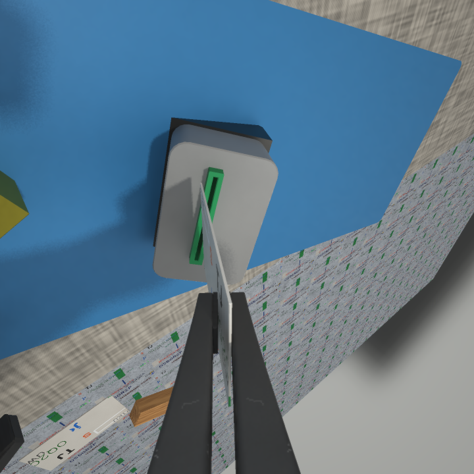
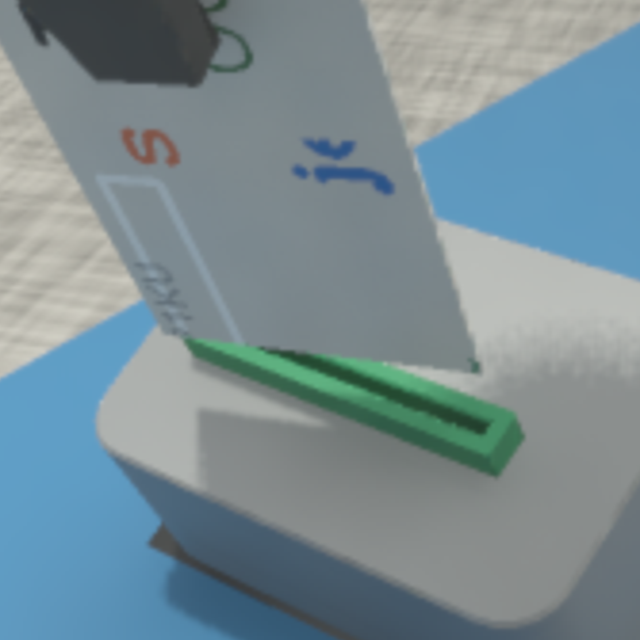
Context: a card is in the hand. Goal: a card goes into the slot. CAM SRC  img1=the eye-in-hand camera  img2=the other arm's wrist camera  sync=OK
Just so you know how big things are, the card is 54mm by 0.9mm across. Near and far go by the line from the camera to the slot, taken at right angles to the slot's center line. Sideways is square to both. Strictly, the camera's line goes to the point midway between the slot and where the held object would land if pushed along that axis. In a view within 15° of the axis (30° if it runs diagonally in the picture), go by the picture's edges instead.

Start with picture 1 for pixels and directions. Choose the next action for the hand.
Swing the card's rear end 4° left, pivoting on its tip. Roll it 14° clockwise, as seen from its rear end. Shift the card 1.4 mm right and 0.5 mm away from the camera. Then push it straight in.
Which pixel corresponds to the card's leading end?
x=203, y=228
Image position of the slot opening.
x=205, y=222
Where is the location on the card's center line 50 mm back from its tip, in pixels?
x=215, y=289
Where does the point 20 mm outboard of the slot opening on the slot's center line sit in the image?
x=206, y=241
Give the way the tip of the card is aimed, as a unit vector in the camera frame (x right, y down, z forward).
[-0.19, -0.54, 0.82]
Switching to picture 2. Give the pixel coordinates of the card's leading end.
x=316, y=352
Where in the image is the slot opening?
x=336, y=370
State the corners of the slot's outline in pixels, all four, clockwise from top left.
x=207, y=314, x=490, y=421, x=481, y=434, x=199, y=325
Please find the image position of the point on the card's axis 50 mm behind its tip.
x=202, y=99
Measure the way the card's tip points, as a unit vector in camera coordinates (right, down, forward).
[0.30, 0.50, 0.81]
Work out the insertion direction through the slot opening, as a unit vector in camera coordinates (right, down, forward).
[0.33, 0.45, 0.83]
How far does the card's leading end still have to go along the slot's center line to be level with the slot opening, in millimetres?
6.8 mm
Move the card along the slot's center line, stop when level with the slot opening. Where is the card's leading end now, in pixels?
x=330, y=378
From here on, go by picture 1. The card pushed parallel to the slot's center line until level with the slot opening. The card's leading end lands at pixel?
x=202, y=221
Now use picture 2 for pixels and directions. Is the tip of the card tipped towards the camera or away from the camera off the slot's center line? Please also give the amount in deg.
towards, 3°
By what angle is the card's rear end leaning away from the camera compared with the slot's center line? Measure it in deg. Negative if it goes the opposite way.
3
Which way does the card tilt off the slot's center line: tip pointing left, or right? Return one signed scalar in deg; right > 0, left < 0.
-3
